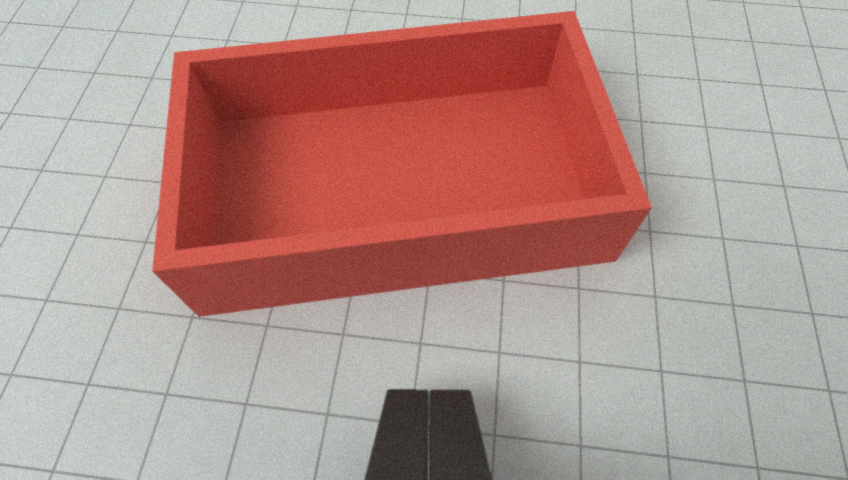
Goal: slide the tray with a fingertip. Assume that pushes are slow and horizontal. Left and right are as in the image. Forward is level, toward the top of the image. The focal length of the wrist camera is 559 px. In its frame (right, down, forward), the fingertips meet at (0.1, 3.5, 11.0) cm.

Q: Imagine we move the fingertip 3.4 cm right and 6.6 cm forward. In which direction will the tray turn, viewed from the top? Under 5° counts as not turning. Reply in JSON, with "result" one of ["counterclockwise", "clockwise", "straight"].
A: {"result": "counterclockwise"}
